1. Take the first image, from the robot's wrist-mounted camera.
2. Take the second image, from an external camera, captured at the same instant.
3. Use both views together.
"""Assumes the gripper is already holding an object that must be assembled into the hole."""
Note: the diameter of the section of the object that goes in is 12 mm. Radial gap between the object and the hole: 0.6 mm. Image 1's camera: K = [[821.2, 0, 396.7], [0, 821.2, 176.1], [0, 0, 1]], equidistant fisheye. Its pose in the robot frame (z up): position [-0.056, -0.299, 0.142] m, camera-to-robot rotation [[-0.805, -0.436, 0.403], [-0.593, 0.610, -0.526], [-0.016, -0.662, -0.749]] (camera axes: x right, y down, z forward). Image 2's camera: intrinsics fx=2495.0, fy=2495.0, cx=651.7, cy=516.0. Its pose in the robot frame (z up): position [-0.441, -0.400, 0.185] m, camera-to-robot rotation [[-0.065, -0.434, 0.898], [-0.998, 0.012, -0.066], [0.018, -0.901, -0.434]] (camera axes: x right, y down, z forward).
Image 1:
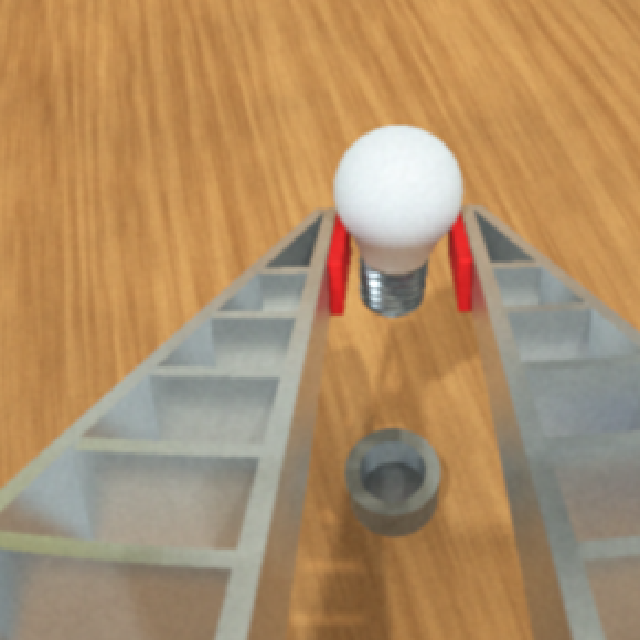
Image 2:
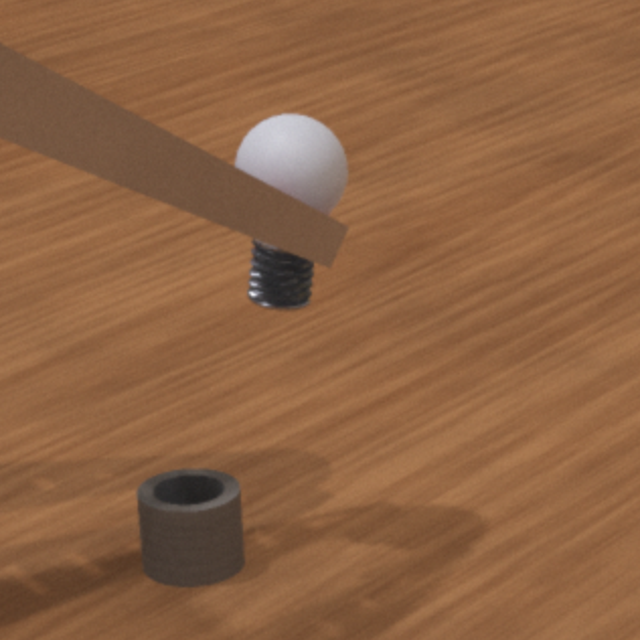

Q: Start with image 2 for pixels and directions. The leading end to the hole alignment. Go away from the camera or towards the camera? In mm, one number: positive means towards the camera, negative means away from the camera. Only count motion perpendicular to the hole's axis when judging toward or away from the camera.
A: 10
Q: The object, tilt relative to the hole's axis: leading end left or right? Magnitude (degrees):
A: 8° left
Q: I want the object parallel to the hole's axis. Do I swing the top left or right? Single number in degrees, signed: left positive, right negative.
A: 8
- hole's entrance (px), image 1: (392, 470)
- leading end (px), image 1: (391, 293)
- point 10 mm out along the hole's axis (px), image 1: (391, 452)
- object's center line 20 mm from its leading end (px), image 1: (397, 212)
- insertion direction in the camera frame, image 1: [0.02, 0.66, 0.75]
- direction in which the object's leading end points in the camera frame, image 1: [-0.05, 0.75, 0.66]
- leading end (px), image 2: (278, 300)
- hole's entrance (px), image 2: (188, 489)
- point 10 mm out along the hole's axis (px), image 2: (185, 440)
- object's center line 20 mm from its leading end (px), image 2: (289, 196)
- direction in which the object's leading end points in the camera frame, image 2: [-0.15, 0.90, 0.40]
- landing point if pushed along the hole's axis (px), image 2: (286, 461)
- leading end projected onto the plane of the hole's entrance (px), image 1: (395, 378)
